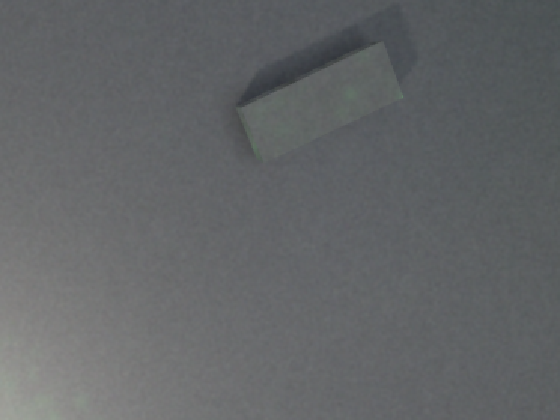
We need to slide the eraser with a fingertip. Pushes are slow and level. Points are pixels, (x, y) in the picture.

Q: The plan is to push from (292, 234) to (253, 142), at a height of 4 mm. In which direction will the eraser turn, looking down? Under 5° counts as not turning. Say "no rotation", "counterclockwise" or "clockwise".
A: clockwise
